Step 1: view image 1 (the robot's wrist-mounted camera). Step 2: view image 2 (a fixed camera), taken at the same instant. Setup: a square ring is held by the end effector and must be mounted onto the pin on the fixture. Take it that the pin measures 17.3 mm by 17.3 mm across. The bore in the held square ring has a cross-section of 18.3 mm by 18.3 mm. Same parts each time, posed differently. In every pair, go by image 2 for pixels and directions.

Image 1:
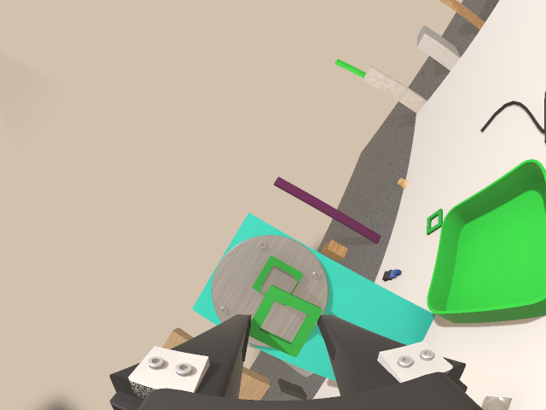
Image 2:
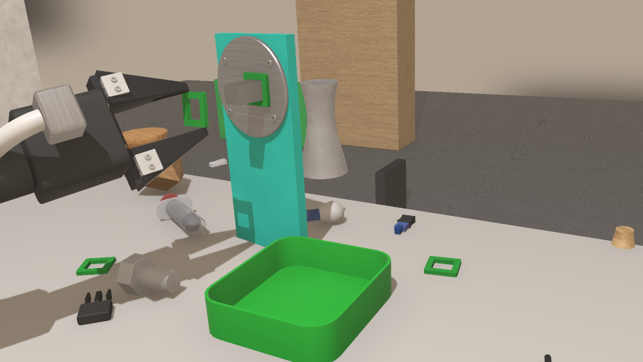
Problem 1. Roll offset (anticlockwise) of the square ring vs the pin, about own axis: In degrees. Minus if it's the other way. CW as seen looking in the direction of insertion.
3.4

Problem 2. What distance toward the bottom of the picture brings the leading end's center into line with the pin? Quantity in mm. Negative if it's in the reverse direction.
-5

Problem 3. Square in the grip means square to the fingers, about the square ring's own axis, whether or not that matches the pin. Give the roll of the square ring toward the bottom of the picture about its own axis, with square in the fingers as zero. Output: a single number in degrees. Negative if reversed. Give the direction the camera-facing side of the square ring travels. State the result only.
25.4

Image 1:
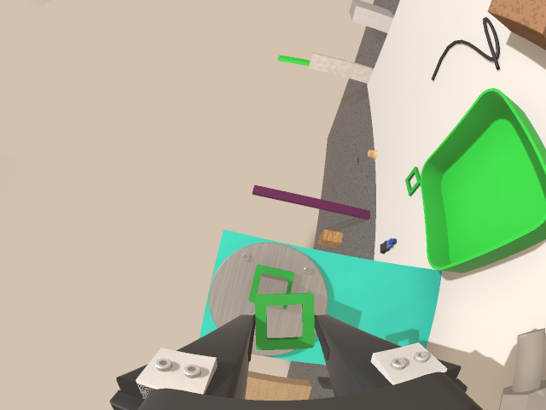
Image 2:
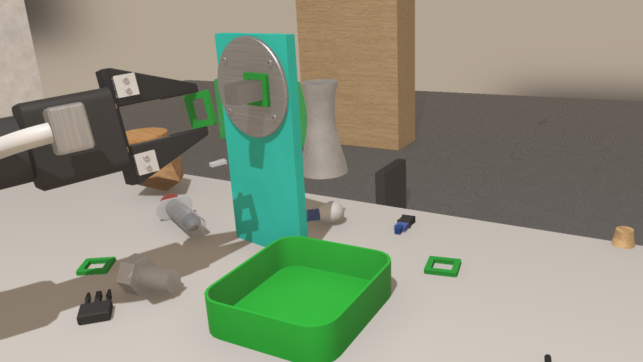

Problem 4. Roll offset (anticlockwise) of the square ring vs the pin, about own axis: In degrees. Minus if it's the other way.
13.5

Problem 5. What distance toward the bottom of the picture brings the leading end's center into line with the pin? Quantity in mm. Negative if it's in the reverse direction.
-6

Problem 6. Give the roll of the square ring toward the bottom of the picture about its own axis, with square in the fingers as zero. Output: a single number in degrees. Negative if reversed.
-2.3
